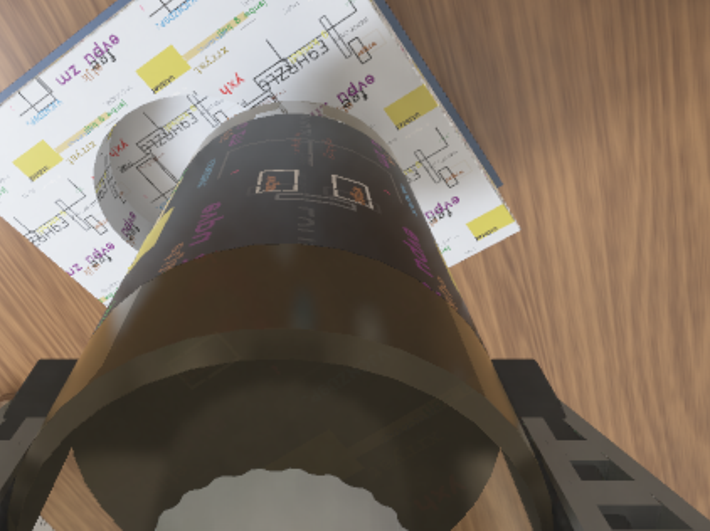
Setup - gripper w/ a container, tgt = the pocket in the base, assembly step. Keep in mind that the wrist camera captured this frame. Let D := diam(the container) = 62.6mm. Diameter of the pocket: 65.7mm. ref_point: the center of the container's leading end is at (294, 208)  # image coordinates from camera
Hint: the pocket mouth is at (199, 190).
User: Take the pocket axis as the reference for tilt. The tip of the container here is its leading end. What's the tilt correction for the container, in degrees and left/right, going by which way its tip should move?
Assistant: 2° left

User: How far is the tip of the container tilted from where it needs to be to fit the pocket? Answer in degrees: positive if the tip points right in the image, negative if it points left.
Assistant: +2°

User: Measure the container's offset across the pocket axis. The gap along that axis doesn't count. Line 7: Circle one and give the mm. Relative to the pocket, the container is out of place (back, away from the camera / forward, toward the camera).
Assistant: Forward, toward the camera, 13 mm

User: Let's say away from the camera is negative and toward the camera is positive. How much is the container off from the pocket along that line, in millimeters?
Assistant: +13 mm

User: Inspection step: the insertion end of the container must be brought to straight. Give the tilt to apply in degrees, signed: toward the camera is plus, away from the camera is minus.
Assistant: 9°

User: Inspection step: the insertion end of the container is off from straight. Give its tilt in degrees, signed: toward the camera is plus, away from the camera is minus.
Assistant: -9°
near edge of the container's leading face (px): (314, 108)
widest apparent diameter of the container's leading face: 212 px
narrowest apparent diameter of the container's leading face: 193 px
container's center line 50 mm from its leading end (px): (290, 324)
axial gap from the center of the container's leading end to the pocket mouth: 21 mm
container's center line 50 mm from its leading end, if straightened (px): (292, 357)
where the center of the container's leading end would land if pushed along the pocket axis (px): (294, 169)
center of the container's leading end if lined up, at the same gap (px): (187, 231)
